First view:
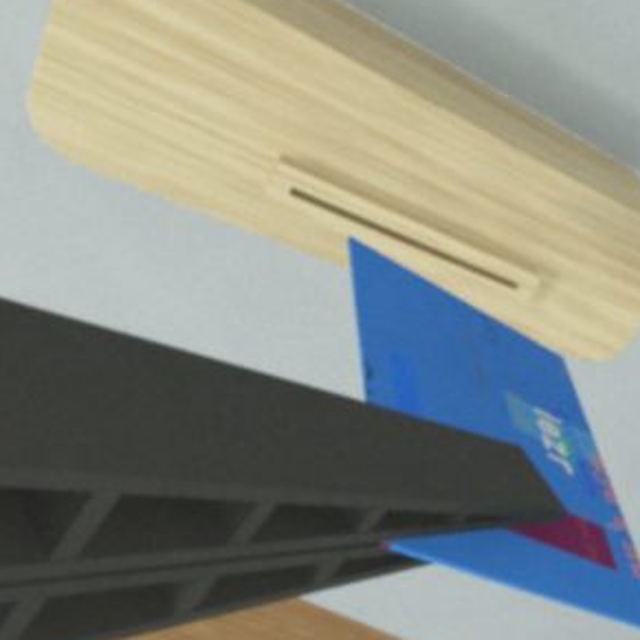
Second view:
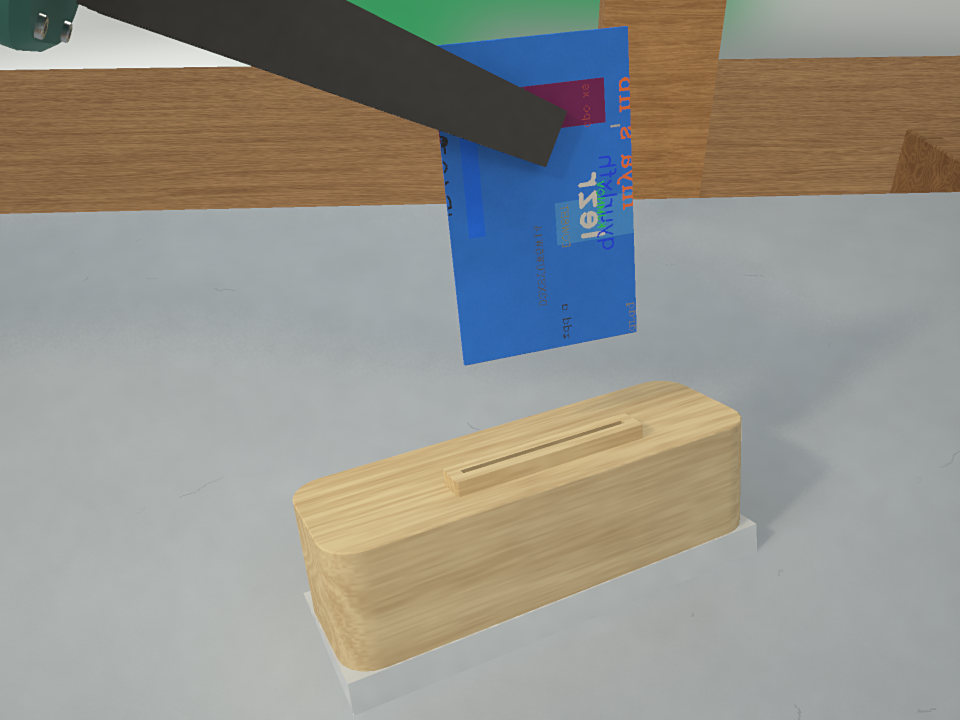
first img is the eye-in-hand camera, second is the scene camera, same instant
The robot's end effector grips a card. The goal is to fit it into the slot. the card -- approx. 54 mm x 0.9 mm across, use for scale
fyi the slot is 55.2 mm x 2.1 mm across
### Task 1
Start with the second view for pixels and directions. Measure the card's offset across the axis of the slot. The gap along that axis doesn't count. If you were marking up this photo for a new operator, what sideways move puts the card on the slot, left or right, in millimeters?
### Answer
Left, 4.0 mm
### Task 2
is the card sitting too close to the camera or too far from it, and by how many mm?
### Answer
too far from the camera, 6.8 mm
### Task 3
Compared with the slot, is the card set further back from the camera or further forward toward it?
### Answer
Further back
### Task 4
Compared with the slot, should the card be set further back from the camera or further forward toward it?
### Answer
Further forward
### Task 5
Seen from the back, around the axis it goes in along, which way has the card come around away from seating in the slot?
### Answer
Clockwise
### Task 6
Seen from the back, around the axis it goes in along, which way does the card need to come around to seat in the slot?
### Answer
Counterclockwise
